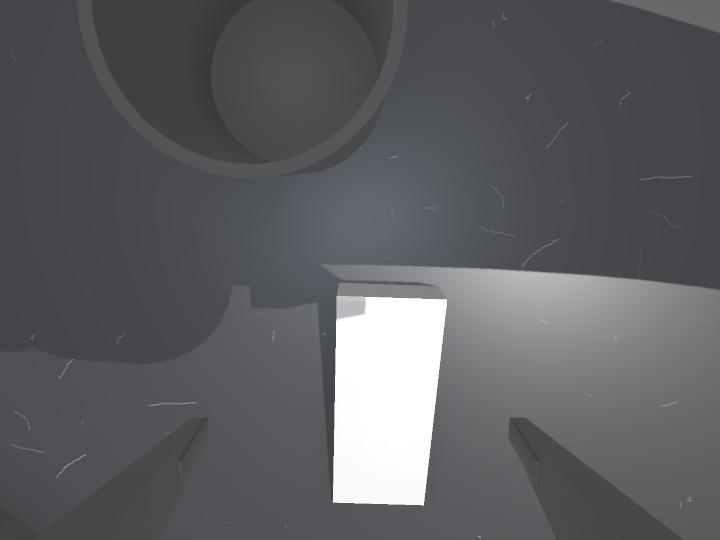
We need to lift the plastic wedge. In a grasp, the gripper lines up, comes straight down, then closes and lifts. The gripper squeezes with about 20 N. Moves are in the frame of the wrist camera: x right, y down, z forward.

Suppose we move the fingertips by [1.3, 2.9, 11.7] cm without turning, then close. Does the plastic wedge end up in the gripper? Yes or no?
Yes
